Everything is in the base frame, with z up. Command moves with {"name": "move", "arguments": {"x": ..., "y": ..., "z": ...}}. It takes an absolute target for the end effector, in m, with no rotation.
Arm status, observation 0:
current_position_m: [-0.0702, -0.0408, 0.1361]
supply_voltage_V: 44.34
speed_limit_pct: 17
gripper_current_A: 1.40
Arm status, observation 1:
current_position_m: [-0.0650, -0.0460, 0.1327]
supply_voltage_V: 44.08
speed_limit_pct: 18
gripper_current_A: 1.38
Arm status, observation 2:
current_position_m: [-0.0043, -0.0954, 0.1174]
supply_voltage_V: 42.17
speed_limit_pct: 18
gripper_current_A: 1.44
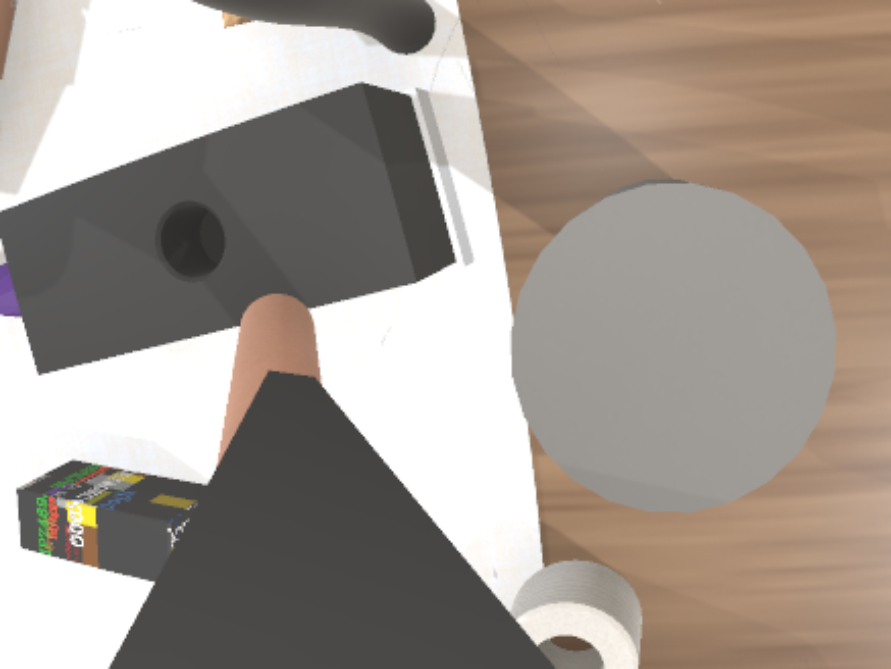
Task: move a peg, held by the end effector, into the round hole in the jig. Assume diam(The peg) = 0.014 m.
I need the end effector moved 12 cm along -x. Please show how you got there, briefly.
Now at [-0.0043, -0.0954, 0.1174]
Move by [-0.1200, 0.0000, 0.0000]
x: -0.0043 - 0.1200 = -0.1243
y: -0.0954 + 0.0000 = -0.0954
z: 0.1174 + 0.0000 = 0.1174
So: {"name": "move", "arguments": {"x": -0.1243, "y": -0.0954, "z": 0.1174}}

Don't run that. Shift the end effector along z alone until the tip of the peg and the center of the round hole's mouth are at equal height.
{"name": "move", "arguments": {"x": -0.0043, "y": -0.0954, "z": 0.1141}}

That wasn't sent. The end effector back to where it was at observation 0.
{"name": "move", "arguments": {"x": -0.0702, "y": -0.0408, "z": 0.1361}}
